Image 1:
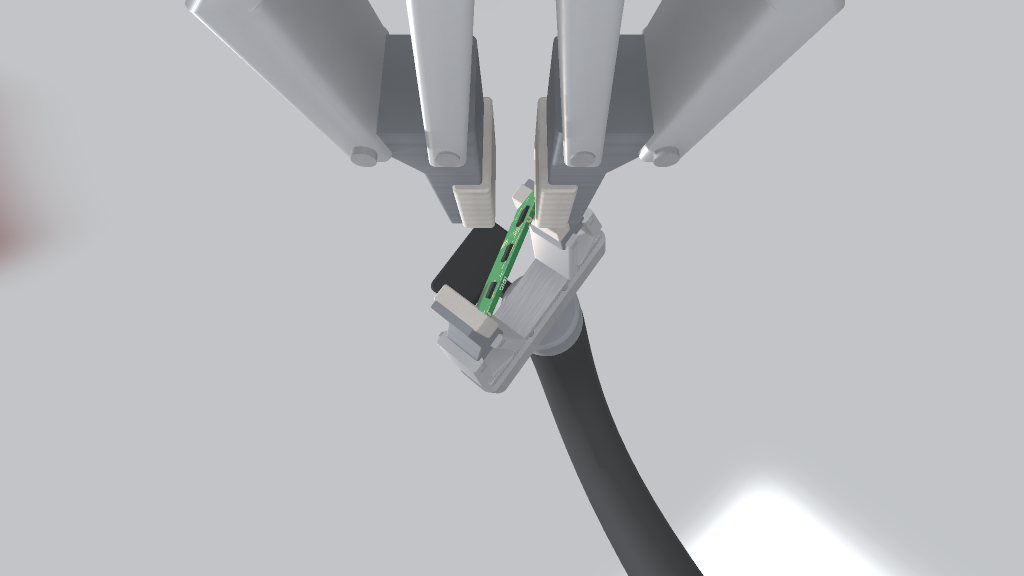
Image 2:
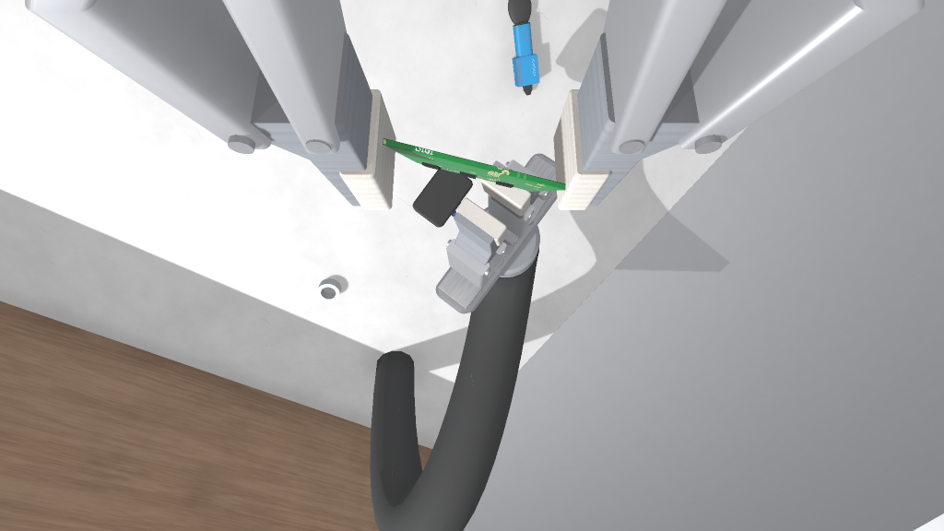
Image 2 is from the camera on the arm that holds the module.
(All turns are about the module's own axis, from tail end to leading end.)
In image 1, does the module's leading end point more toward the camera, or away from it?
Toward

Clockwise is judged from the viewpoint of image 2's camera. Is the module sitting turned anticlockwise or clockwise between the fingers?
Clockwise

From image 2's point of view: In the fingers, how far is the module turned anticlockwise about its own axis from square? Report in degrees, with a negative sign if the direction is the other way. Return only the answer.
-14
